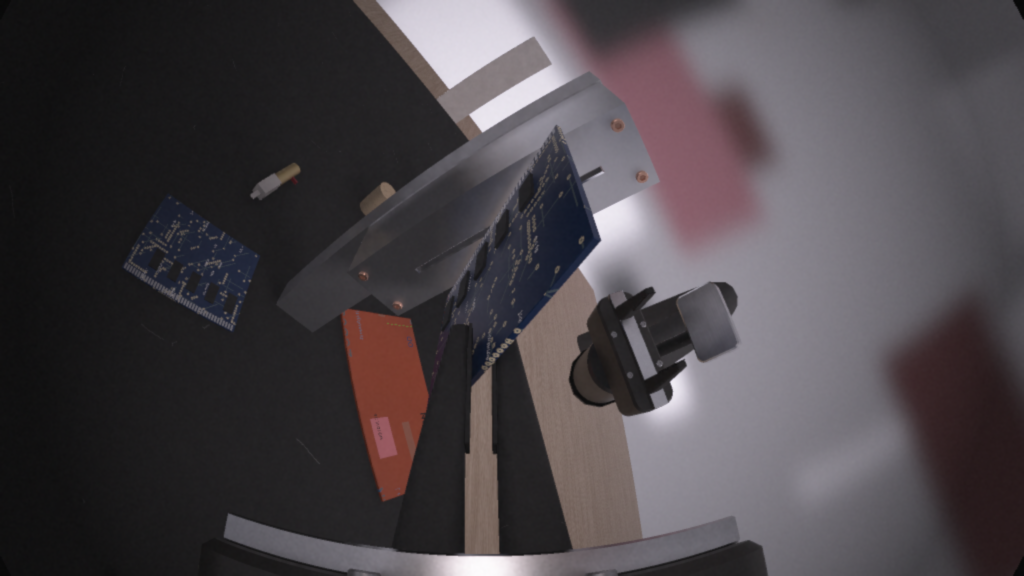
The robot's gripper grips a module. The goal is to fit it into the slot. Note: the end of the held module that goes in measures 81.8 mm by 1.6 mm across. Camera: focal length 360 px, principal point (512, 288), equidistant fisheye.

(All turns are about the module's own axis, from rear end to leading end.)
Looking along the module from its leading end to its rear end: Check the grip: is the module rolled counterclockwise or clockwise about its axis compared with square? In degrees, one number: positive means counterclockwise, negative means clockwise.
+25
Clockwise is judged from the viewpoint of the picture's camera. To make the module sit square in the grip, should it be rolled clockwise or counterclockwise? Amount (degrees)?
Counterclockwise, 25°
